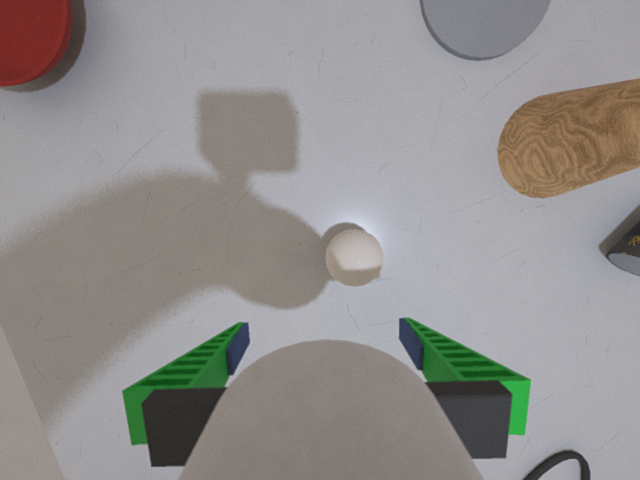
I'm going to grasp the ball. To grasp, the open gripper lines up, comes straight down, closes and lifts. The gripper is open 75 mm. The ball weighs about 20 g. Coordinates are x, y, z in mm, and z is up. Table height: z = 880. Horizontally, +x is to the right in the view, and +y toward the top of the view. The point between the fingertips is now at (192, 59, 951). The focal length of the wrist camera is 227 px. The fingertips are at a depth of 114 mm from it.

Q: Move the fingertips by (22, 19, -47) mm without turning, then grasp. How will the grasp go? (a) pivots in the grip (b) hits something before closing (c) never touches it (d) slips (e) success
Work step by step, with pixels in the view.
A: Open fingertips: (300, 270) and (408, 267)
Their height above the table: 24 mm
Way in: clear.
The fingers overlap it by 16 mm from their tips.
Width at the pads: 38 mm
Once gripped, the pads press on it about 15° from head-on.
Weight: about 20 g
Center of mass: (353, 257), 7 mm horizontally from the middle of where it's gripped
The pads can hold that.
Answer: e

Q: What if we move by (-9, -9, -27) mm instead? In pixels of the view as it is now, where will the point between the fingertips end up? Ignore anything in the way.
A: (309, 320)

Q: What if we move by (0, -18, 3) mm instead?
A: (323, 365)

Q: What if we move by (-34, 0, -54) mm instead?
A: (276, 290)

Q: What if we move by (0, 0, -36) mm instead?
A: (323, 300)
